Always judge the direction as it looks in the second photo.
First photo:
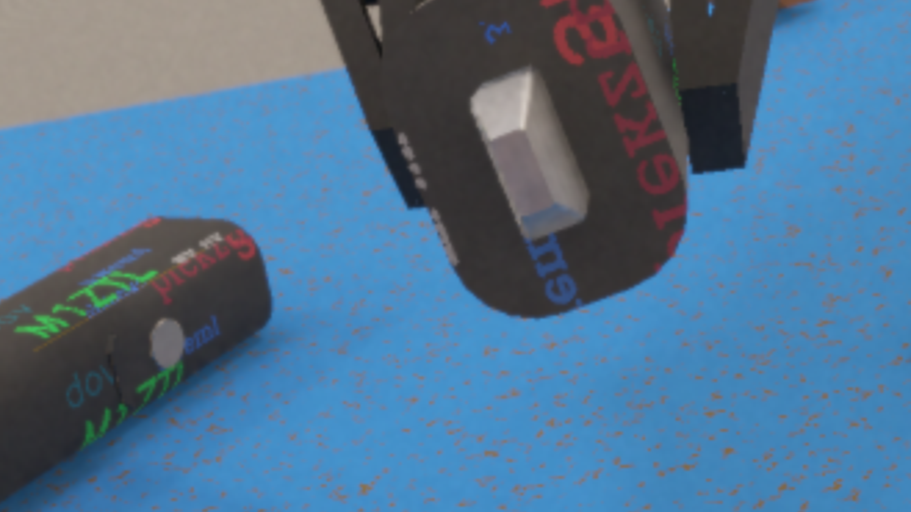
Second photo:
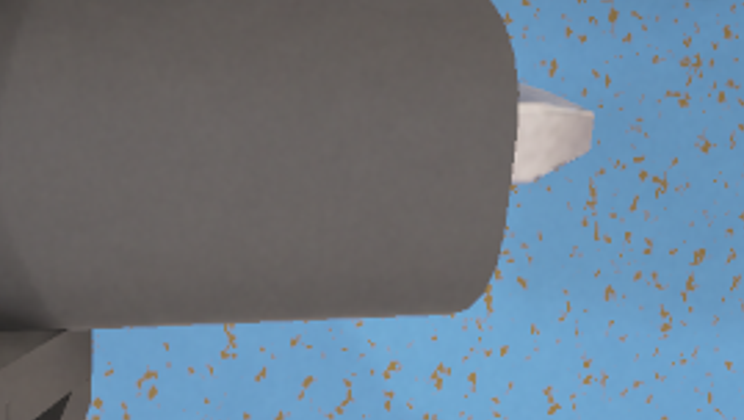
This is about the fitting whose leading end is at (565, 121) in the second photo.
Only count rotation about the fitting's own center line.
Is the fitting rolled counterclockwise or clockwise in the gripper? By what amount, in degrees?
14.3 degrees clockwise
